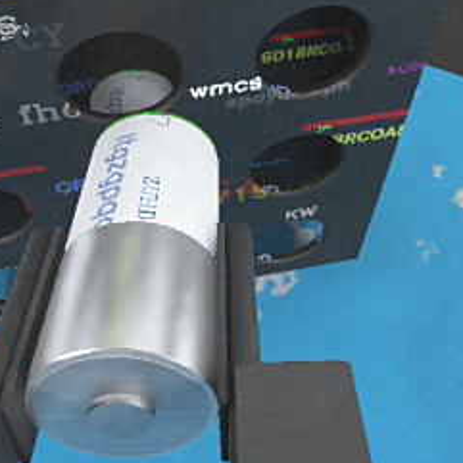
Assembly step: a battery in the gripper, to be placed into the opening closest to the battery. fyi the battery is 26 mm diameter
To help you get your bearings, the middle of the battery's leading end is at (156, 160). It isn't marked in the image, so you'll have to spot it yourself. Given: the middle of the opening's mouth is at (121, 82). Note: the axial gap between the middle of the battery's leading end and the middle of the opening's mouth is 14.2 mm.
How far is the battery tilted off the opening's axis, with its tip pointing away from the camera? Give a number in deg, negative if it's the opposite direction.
14
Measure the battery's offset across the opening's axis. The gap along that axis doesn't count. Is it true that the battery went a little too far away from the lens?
Yes
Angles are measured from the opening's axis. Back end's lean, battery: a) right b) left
b
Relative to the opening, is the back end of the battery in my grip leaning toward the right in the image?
No
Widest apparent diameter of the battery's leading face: 124 px
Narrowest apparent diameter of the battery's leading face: 95 px
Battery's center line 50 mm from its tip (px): (121, 410)
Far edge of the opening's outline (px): (126, 121)
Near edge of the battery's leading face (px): (154, 110)
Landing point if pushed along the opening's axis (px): (149, 110)
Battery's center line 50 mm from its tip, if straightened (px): (190, 439)
